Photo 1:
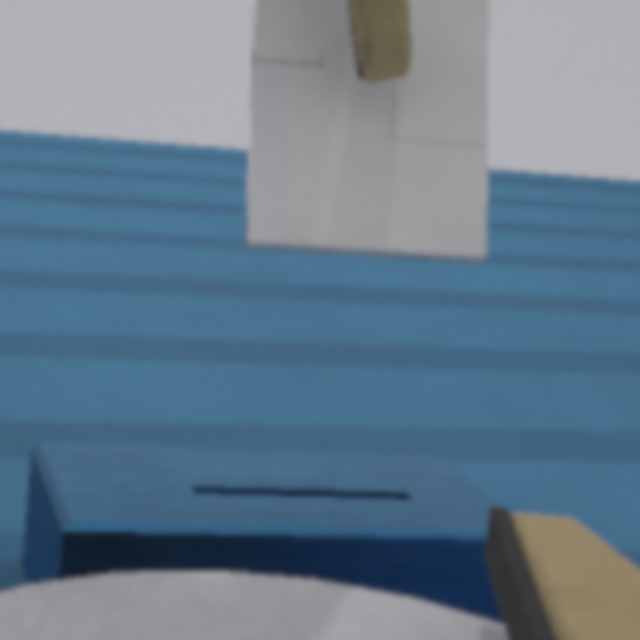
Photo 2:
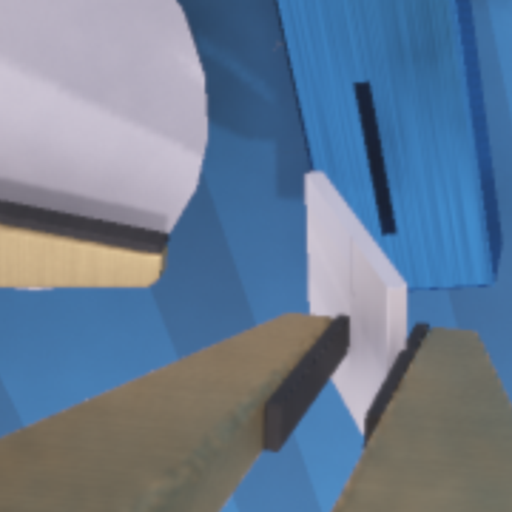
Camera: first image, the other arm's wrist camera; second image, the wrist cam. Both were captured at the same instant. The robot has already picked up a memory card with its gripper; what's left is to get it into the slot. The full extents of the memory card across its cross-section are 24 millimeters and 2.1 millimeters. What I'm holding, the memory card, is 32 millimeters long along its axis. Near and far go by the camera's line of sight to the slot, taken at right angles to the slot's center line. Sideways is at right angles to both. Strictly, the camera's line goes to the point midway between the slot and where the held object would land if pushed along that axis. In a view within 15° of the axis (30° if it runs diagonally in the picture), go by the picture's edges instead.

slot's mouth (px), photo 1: (303, 493)
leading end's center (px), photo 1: (365, 253)
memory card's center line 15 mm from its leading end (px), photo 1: (369, 111)
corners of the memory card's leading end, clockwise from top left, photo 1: (247, 242), (486, 258), (480, 265), (245, 248)
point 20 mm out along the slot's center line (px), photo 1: (329, 310)
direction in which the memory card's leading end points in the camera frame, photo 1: [-0.04, 0.98, -0.17]
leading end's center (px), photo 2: (315, 258)
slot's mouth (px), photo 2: (376, 161)
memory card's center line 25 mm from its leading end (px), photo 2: (376, 353)
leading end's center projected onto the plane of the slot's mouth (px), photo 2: (356, 174)
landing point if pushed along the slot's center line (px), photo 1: (329, 504)

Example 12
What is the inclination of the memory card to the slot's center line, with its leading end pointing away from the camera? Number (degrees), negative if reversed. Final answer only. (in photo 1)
-28.0

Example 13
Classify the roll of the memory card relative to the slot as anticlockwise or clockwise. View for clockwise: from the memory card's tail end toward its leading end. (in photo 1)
clockwise

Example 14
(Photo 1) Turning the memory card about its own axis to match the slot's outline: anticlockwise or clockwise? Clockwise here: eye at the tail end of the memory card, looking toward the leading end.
anticlockwise

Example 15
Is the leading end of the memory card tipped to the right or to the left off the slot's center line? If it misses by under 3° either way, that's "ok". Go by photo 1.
right

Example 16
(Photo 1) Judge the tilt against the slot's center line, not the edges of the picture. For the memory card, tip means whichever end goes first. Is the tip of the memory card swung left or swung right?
It's swung right.

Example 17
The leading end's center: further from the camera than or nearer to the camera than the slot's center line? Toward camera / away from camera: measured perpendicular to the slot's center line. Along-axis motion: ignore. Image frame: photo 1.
nearer

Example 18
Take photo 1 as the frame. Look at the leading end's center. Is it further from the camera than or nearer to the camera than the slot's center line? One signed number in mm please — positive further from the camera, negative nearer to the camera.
-2.5

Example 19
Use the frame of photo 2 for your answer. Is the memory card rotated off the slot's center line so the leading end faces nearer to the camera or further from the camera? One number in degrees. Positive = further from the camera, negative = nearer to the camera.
13.8

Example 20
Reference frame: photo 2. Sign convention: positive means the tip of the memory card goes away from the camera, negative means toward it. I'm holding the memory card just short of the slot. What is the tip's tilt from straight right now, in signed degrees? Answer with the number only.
13.8

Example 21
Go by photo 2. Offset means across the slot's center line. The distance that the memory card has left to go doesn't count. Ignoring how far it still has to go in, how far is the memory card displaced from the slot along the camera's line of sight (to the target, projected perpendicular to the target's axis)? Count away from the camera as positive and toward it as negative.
+3.4 mm

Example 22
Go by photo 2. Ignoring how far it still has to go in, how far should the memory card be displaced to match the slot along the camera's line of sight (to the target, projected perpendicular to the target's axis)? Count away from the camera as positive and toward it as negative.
-3.4 mm
